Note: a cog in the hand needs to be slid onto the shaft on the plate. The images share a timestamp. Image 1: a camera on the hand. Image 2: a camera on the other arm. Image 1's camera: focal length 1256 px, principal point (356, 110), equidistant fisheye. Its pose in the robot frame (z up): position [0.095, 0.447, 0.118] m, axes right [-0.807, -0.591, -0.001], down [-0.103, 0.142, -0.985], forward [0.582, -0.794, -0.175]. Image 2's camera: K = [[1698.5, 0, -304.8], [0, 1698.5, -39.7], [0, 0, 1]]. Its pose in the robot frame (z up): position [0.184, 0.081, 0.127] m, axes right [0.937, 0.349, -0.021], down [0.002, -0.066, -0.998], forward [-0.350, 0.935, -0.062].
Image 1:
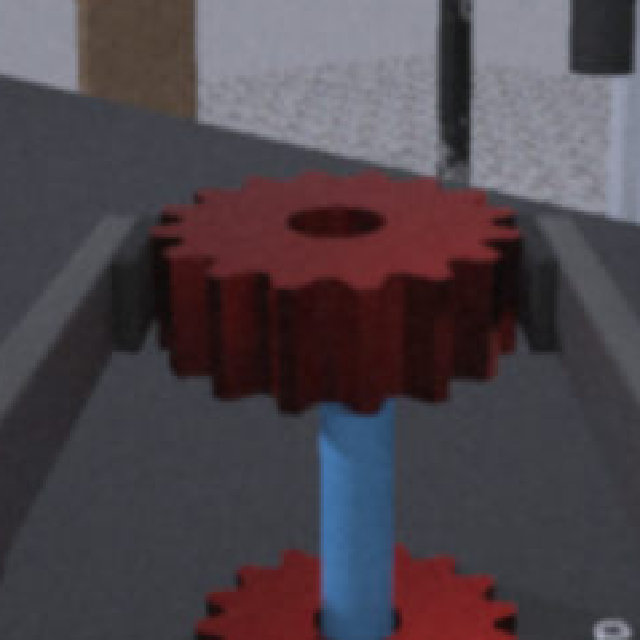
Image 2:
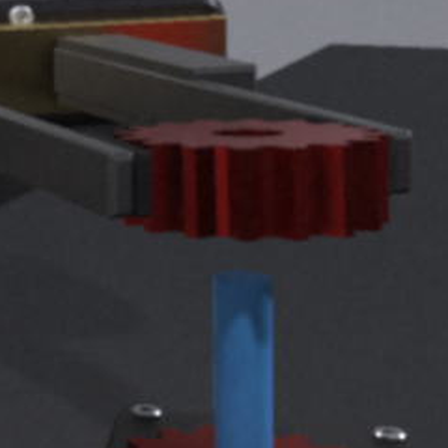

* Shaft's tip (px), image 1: (357, 400)
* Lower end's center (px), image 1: (337, 335)
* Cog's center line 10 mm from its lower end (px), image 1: (336, 248)
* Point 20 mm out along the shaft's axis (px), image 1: (357, 227)
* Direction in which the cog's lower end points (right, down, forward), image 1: [0.00, 0.97, 0.23]
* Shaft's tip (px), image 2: (243, 277)
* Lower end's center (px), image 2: (250, 219)
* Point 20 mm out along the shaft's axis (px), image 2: (242, 144)
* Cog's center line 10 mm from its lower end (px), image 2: (248, 152)
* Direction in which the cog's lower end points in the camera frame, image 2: [0.03, 1.00, 0.01]
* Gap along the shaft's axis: 8 mm
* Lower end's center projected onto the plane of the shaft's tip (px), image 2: (250, 274)
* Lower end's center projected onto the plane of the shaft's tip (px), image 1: (337, 406)
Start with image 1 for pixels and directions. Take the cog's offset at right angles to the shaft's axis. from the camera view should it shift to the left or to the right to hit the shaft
to the right
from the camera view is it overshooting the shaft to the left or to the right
to the left
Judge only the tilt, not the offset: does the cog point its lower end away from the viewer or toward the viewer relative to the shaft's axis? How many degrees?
3 deg away
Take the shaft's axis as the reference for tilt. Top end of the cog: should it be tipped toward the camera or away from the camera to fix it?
away
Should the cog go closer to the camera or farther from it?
Farther
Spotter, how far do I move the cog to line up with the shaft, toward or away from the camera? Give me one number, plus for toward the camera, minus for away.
-1 mm
